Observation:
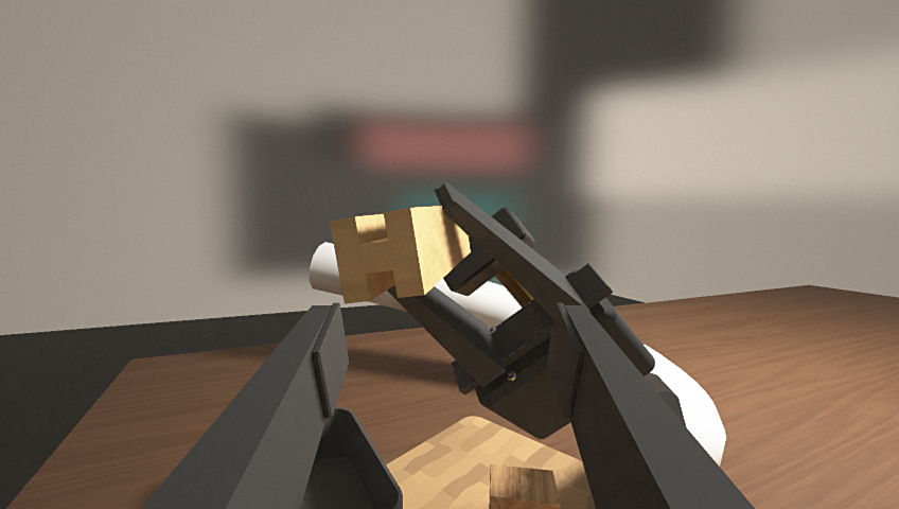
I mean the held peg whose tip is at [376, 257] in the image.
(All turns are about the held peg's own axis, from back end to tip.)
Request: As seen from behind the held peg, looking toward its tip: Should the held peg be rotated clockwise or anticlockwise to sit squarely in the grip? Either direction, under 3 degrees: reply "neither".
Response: clockwise

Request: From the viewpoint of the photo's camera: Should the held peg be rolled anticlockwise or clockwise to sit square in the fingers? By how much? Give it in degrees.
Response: anticlockwise, 31 degrees

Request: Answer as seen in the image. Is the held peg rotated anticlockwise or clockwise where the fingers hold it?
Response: clockwise
